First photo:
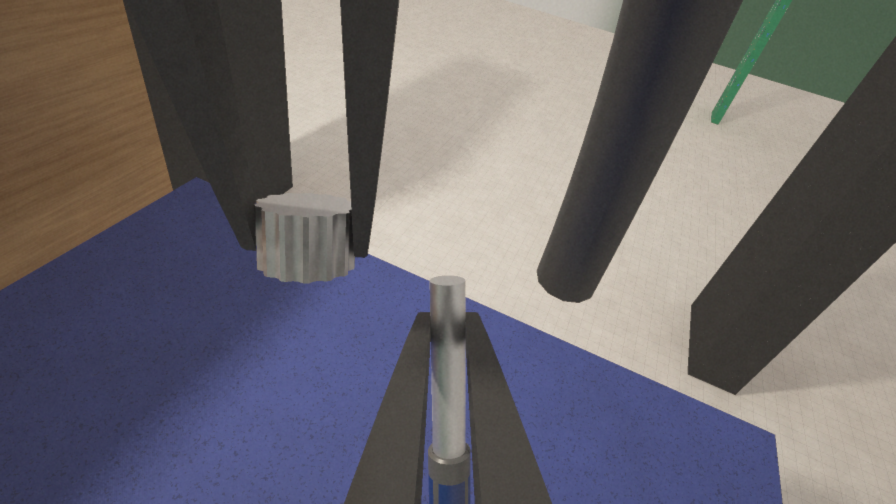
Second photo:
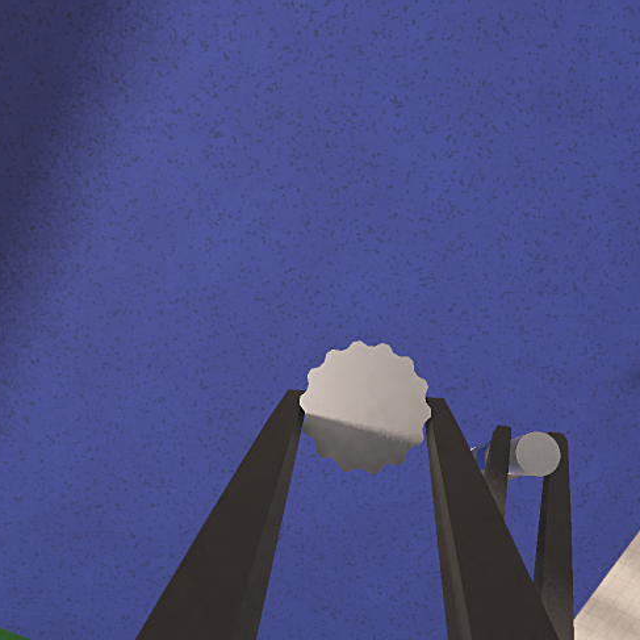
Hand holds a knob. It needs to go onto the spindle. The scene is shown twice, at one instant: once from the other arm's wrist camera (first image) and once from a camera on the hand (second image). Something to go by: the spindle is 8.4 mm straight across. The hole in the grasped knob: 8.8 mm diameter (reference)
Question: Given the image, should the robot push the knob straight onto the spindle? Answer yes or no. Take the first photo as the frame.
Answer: No. Swing the knob's tail end 5° left and 7° away from the camera, pivoting on its leading end. Move the knob 33.1 mm right and 10.4 mm toward the camera. Then push it straight on.
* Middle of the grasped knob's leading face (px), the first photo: (307, 264)
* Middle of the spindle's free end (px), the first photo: (447, 280)
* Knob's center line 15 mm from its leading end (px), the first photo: (307, 205)
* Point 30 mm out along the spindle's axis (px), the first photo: (446, 150)
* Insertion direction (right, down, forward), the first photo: [0.01, 0.98, 0.22]
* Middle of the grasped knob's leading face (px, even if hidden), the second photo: (365, 404)
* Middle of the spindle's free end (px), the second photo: (538, 453)
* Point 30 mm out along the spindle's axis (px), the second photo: (573, 449)
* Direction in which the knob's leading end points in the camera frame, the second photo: [0.00, 0.13, 0.99]
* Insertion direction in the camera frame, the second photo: [0.09, 0.25, 0.97]
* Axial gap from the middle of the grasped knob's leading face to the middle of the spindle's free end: 2.8 mm
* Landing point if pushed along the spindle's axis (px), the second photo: (366, 406)
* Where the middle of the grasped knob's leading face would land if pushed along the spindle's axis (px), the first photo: (308, 275)
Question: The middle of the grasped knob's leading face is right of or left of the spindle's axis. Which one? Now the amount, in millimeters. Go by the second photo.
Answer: Left, 33.4 mm
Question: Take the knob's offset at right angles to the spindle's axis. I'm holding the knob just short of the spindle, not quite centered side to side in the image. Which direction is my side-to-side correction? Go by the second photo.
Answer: Rightward.
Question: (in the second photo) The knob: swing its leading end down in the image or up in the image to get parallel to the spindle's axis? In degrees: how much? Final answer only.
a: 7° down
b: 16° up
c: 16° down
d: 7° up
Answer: a
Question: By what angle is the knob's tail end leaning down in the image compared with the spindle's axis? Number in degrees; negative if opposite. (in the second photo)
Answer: 7
